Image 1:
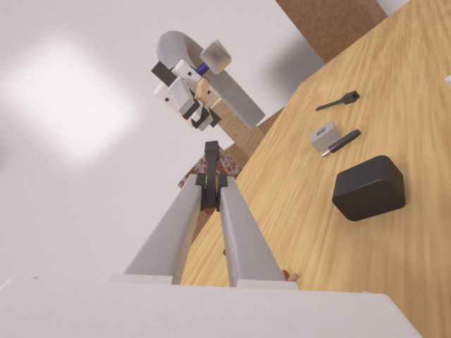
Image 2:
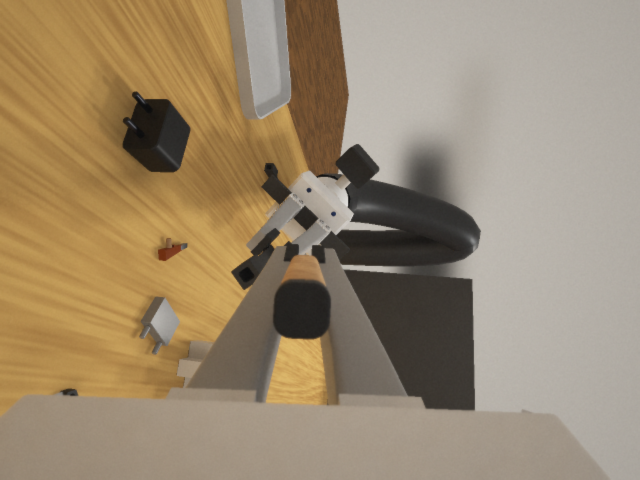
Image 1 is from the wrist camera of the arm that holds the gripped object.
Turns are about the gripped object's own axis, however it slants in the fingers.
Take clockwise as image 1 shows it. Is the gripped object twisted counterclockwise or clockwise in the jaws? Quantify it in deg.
12° counterclockwise

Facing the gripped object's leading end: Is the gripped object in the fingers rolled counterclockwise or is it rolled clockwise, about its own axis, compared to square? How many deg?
12° clockwise

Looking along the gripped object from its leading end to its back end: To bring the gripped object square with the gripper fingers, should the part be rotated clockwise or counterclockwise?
Counterclockwise

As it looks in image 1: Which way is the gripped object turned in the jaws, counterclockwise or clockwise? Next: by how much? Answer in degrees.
12° counterclockwise
